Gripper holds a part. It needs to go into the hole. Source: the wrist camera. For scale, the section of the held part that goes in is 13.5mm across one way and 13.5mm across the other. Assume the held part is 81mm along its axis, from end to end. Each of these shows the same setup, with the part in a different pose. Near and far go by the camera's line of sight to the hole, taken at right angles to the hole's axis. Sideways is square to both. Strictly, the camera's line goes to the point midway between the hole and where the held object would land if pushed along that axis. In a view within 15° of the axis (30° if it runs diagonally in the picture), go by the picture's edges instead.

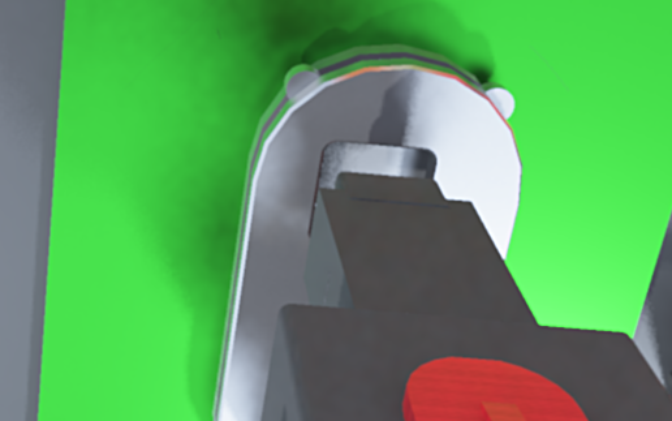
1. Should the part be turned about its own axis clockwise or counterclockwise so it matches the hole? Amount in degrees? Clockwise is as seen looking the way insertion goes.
0 degrees

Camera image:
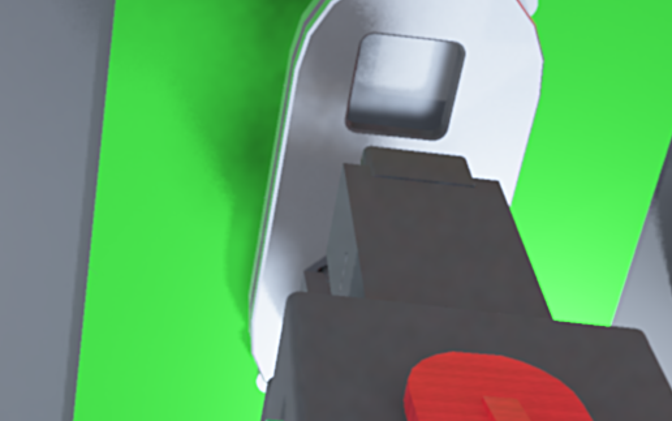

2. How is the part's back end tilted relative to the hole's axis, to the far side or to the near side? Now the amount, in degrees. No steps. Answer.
far side, 1 degree

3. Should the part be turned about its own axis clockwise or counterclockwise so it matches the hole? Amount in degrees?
clockwise, 1 degree

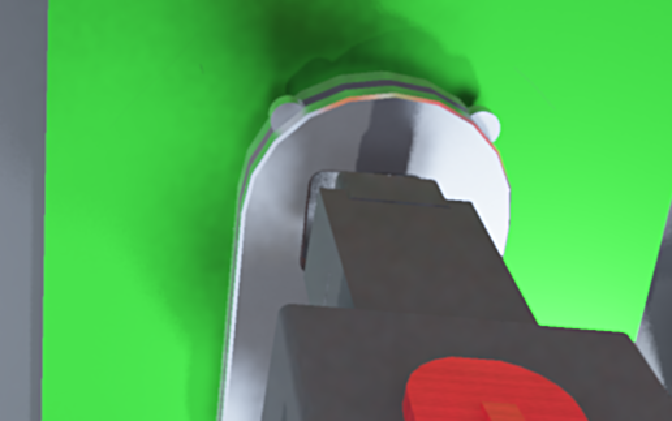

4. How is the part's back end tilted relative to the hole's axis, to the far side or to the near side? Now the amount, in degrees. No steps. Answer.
0 degrees

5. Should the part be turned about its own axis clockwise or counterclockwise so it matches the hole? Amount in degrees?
counterclockwise, 2 degrees

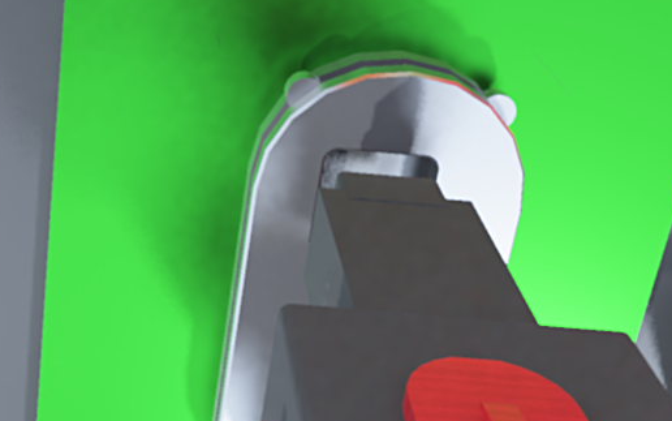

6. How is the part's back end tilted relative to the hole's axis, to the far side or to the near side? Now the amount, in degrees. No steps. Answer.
0 degrees

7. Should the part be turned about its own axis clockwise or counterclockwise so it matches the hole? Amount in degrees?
0 degrees

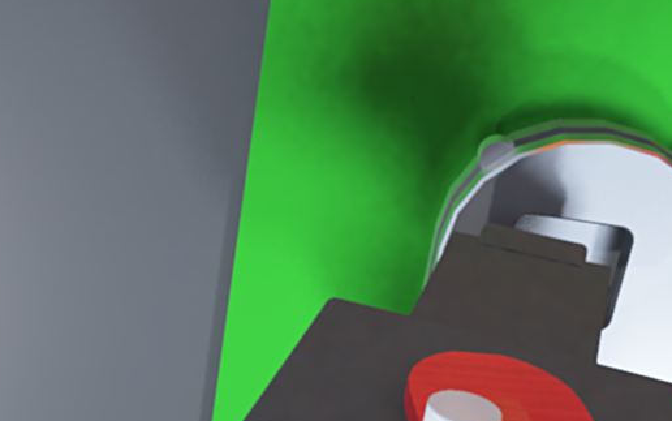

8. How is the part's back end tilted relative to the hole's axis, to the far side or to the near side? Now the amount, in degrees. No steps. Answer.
near side, 9 degrees

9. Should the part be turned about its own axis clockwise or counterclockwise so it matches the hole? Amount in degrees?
0 degrees

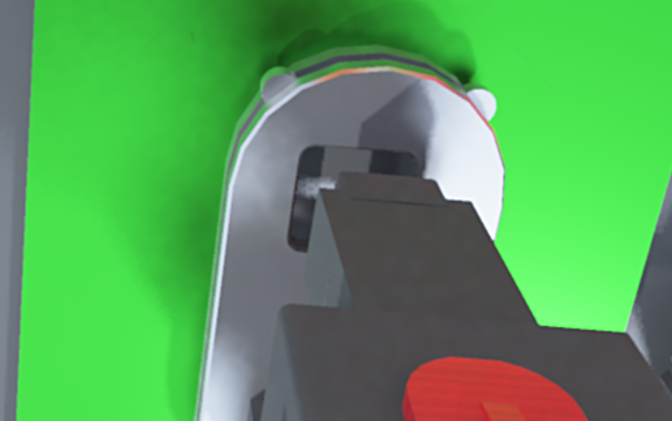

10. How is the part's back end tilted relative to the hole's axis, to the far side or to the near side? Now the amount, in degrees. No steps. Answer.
0 degrees

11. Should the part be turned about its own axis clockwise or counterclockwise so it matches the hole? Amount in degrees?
counterclockwise, 1 degree

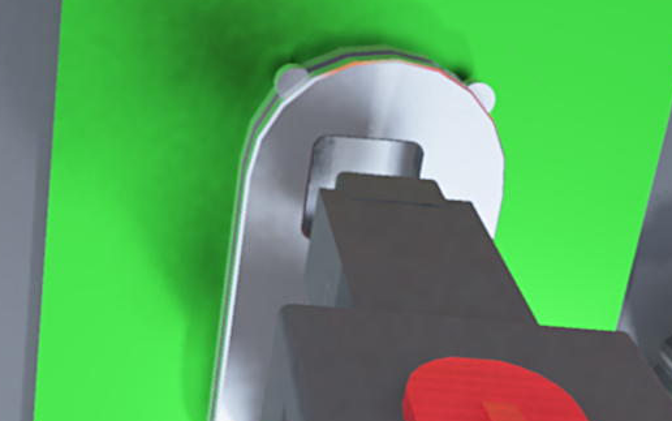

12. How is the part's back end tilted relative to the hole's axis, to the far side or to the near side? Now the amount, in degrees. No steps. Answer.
far side, 3 degrees

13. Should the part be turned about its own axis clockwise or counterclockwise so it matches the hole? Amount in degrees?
0 degrees

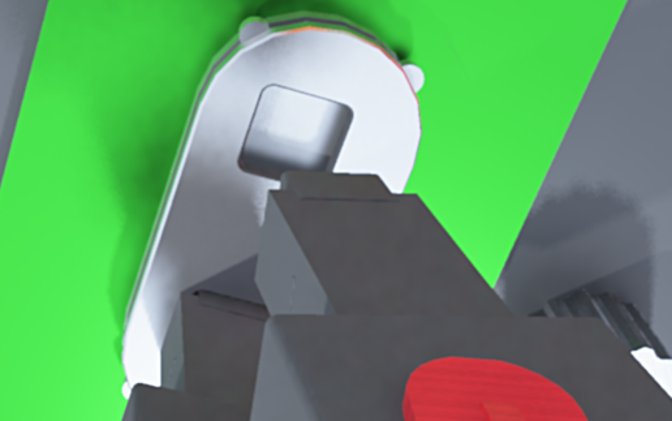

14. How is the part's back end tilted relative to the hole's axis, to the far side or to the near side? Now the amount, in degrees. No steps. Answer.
far side, 3 degrees

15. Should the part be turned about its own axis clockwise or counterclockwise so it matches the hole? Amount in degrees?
clockwise, 11 degrees
